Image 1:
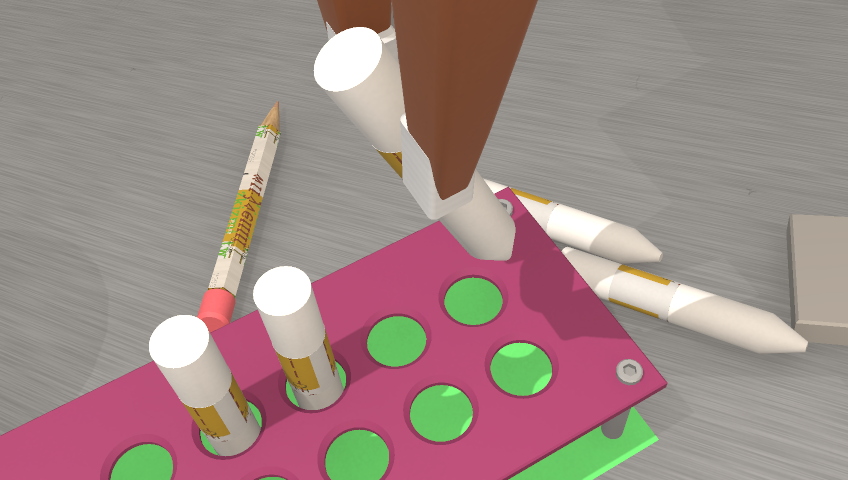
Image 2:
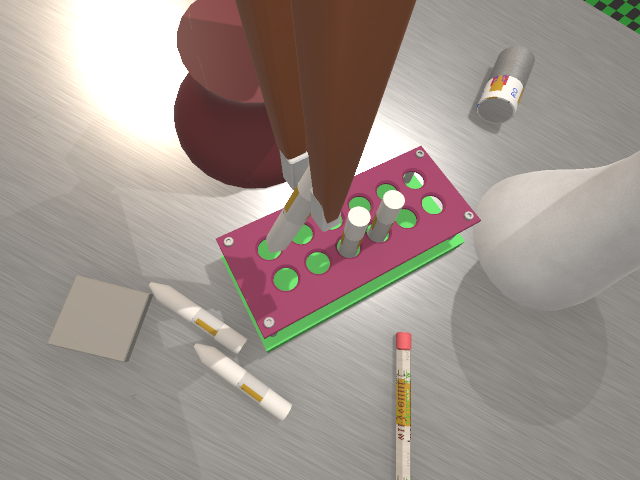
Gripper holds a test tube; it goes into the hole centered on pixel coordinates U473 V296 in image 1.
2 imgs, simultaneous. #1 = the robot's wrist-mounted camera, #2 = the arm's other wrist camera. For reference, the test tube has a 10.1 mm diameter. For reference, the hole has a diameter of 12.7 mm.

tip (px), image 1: (505, 254)
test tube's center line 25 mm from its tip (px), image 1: (455, 193)
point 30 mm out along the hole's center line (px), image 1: (471, 213)
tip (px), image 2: (271, 250)
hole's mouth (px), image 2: (285, 278)
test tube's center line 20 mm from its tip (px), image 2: (285, 228)
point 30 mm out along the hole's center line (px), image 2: (283, 257)
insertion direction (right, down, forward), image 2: [-0.06, 0.40, 0.91]
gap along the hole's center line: 24.0 mm
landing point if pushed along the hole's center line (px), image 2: (274, 267)
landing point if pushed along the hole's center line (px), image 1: (503, 317)
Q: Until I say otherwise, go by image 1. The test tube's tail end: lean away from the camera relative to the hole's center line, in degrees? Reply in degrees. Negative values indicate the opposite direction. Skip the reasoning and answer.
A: -8
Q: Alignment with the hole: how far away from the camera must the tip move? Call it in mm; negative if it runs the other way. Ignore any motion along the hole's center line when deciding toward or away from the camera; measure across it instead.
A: 5.2
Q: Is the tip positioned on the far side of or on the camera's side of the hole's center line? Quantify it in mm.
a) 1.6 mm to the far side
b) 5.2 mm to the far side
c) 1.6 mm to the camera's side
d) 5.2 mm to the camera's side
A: d
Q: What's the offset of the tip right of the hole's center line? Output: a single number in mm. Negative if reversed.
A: 6.4
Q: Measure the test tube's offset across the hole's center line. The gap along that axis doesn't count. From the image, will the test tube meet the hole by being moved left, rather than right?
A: Yes
